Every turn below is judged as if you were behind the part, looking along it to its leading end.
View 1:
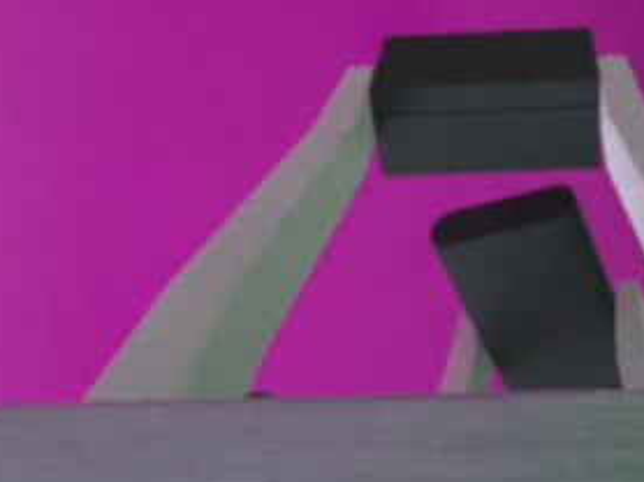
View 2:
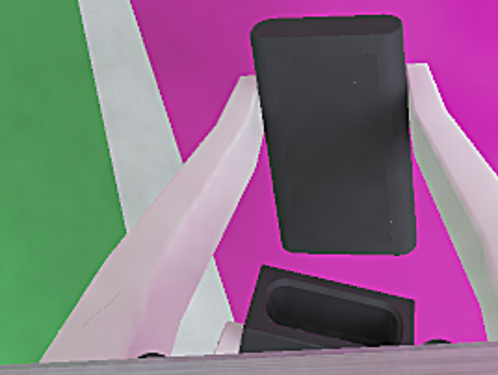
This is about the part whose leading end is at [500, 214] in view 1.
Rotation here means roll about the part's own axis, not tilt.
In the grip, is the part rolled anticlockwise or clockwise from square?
Clockwise
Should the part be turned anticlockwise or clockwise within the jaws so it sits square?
Anticlockwise
